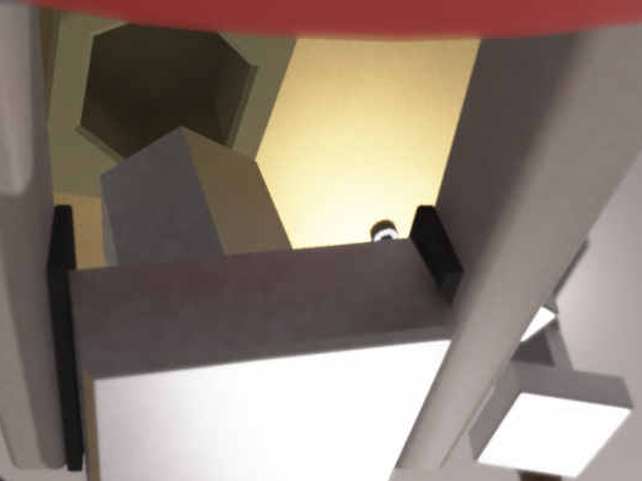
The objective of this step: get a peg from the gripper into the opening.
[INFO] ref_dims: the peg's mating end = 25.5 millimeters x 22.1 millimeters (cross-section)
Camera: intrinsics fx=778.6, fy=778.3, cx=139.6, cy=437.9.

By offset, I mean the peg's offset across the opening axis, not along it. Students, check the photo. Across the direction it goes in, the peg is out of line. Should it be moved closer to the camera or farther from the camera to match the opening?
Closer
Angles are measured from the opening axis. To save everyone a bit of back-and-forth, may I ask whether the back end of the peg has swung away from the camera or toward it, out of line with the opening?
Away
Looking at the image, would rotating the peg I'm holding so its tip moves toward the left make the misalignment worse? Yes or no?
Yes
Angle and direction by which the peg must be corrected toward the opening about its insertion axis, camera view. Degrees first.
11.5° clockwise
